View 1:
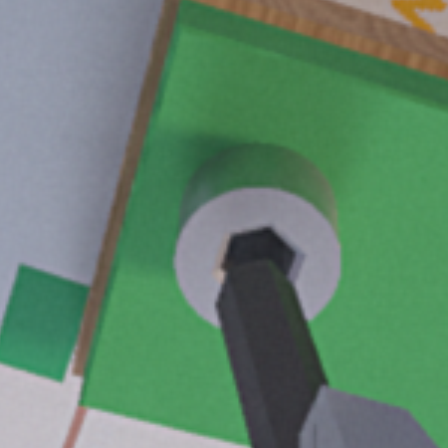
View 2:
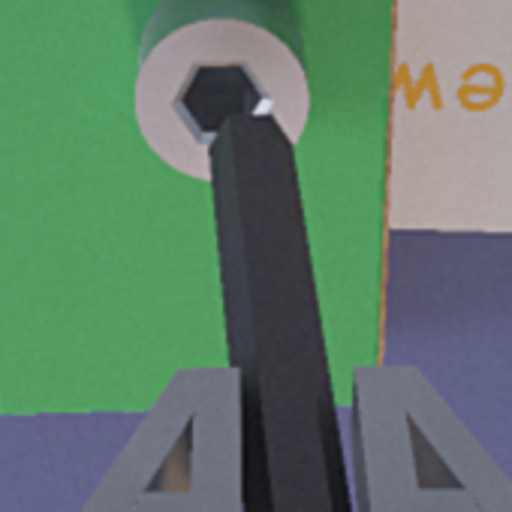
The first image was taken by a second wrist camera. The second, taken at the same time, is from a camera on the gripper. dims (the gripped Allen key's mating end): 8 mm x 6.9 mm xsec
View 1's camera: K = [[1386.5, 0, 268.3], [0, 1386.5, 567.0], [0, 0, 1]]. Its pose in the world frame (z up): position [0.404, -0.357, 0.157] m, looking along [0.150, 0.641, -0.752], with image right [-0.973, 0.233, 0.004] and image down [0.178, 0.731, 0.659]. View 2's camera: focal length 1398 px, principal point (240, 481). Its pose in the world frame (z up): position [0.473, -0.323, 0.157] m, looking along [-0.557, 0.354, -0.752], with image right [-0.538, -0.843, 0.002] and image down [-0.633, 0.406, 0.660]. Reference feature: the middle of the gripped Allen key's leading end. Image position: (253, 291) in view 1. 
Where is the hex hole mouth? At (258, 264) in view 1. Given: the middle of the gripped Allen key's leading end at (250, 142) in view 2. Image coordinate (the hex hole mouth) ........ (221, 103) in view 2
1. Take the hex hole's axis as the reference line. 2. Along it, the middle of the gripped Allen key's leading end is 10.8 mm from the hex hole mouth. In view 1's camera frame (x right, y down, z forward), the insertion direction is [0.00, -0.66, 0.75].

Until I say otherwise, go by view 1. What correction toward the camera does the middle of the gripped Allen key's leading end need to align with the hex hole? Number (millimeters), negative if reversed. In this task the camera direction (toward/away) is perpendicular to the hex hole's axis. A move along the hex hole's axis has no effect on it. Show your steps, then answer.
View 1: tip at (253, 291), hex hole at (258, 264)
View 2: tip at (250, 142), hex hole at (221, 103)
Let g be the gap along the axis, d the offset away from view 1's camera, and s the offset to the right in view 1
s ≈ -0.4 mm
In view 1 it looks 2.6 mm out along the axis: 0.48 g + 0.88 d = 2.6
In view 2 it looks 2.7 mm across the axis (right is positive): -0.94 d + 0.34 s = 2.7
Solving: g = 10.9 mm, d = -3.0 mm
Answer: -3.0
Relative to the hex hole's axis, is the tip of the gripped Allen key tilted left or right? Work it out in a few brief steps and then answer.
Tip at (253, 291)
20 mm back along its center line: (287, 404)
If it were straight, that would be at (252, 410)
The difference has a component of 34.7 px right
At about 11.61 px/mm, that's 34.7 / 11.61 = 3.0 mm
Its rear end leans asin(3.0 / 20) = 9° that way, so its tip points left
Answer: left
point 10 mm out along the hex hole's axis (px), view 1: (257, 314)
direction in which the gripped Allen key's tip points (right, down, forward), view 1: [-0.15, -0.63, 0.76]
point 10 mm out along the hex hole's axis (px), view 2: (220, 151)
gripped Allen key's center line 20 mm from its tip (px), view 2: (268, 284)
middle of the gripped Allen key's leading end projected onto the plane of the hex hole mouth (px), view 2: (249, 90)
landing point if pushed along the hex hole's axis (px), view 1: (254, 238)
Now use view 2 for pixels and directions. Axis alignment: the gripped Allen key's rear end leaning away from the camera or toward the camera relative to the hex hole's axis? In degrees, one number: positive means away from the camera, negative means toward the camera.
+8
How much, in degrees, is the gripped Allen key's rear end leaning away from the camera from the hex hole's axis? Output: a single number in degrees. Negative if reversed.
+8
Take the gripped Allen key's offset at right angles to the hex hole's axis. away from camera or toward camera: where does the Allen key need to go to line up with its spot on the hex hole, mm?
away from camera, 1.4 mm
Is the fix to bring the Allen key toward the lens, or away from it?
Away from the lens, 1.4 mm.
